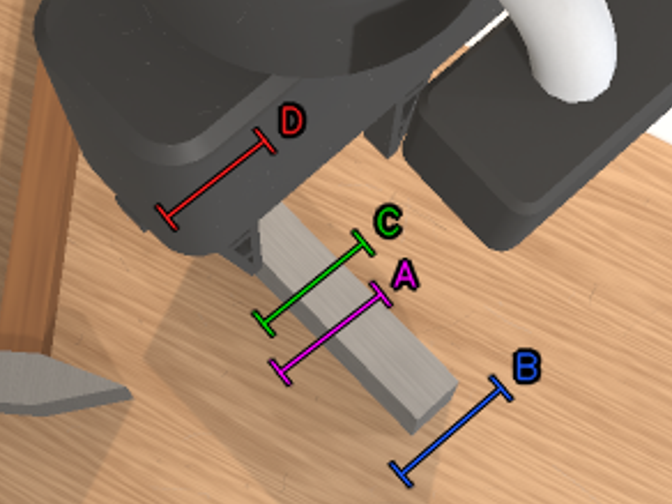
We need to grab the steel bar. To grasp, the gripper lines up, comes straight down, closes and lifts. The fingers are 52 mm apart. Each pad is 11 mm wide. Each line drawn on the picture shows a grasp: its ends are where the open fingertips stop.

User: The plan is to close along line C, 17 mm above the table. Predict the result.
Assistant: It's held firmly, and lifts cleanly.
